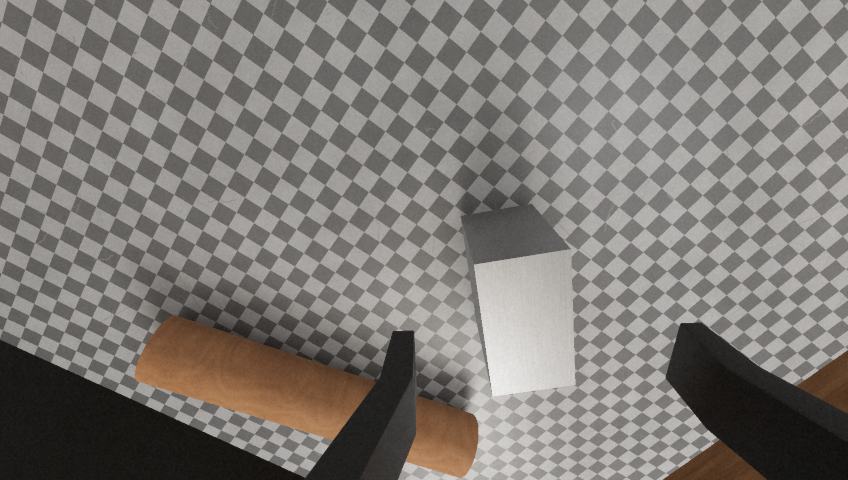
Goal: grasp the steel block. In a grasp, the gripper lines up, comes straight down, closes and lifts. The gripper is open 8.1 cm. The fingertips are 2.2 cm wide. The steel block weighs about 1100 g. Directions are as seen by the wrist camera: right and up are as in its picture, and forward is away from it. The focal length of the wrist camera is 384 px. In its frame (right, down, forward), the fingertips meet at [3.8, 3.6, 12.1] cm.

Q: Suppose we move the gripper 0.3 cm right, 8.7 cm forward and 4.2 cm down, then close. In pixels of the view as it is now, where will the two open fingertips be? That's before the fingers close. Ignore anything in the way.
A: [424, 385] and [574, 381]

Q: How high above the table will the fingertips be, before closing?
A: 2.6 cm

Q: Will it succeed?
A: No.

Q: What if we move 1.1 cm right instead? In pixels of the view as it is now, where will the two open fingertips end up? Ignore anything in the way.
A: [450, 358] and [707, 351]

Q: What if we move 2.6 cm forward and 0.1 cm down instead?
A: [417, 339] and [627, 334]
